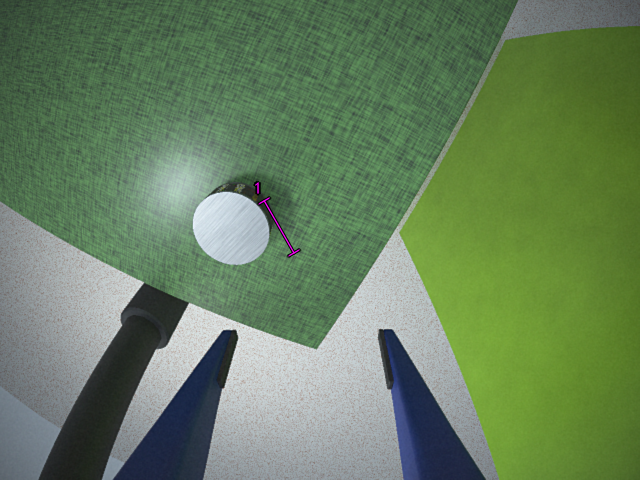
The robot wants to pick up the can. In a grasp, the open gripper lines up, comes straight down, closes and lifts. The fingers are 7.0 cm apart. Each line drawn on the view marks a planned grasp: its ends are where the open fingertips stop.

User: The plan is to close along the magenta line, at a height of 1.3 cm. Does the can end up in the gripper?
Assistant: No.
